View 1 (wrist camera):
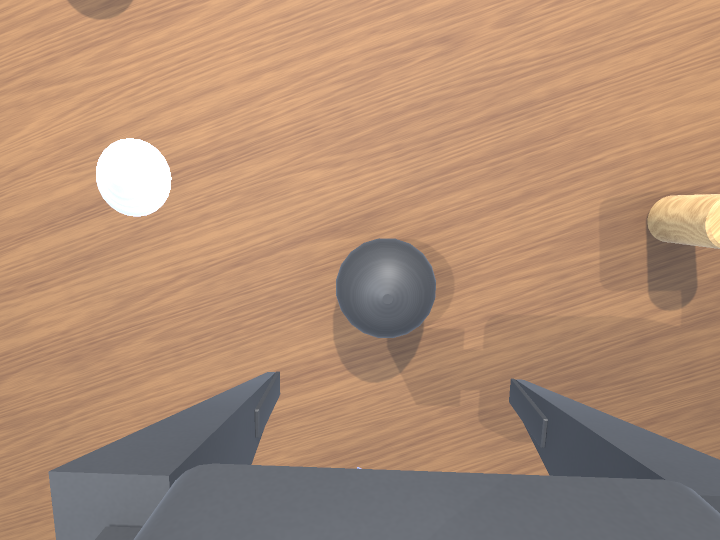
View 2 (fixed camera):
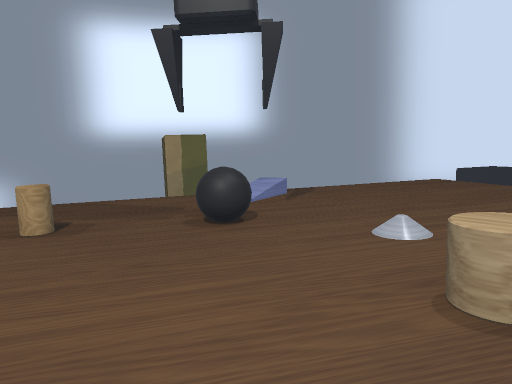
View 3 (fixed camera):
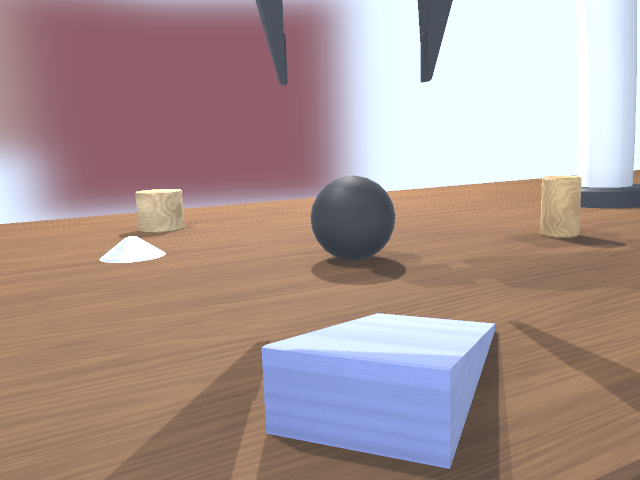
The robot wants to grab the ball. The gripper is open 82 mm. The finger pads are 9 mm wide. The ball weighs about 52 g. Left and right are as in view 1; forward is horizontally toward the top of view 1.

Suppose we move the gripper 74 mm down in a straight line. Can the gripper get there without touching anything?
Yes
